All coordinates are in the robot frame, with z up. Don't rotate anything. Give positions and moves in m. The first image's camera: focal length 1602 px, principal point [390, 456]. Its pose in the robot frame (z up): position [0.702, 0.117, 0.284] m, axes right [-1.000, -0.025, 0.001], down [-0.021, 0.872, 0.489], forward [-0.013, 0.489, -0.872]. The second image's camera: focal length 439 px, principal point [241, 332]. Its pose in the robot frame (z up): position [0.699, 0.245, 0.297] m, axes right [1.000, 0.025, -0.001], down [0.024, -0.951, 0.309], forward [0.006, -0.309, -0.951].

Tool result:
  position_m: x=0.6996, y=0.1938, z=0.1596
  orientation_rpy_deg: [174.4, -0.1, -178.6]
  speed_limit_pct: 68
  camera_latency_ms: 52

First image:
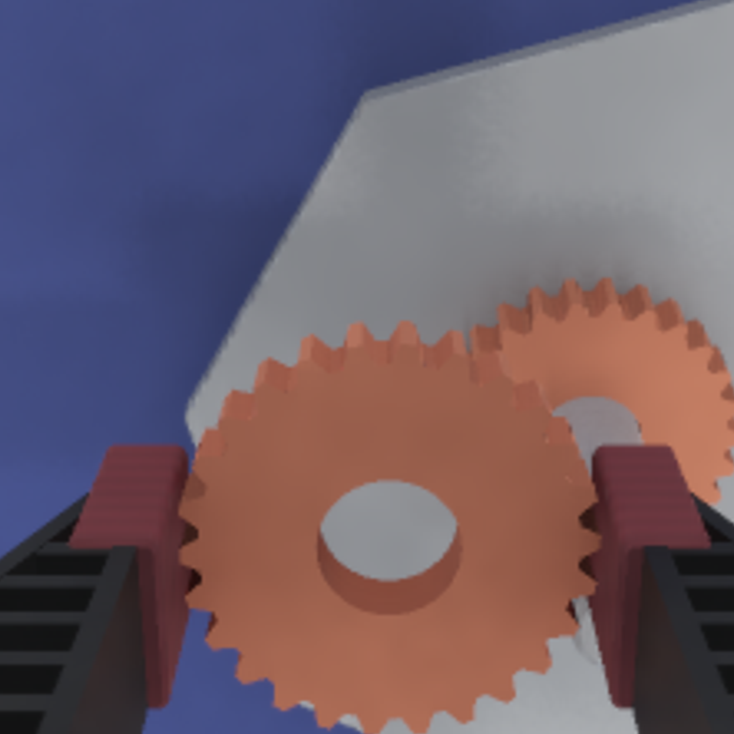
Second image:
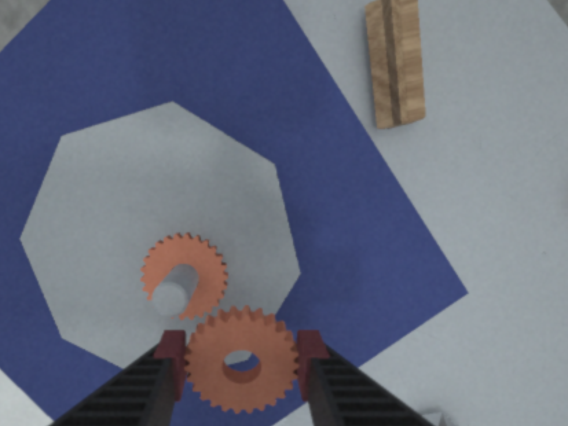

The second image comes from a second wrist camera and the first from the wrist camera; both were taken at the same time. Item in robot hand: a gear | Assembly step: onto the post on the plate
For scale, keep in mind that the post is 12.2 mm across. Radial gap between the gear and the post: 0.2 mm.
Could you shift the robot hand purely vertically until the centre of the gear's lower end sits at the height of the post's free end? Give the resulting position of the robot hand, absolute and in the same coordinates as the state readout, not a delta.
x=0.6996, y=0.1938, z=0.1532

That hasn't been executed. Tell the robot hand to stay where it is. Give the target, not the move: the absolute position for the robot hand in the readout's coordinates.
x=0.6996, y=0.1938, z=0.1596

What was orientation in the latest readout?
[174.4, -0.1, -178.6]
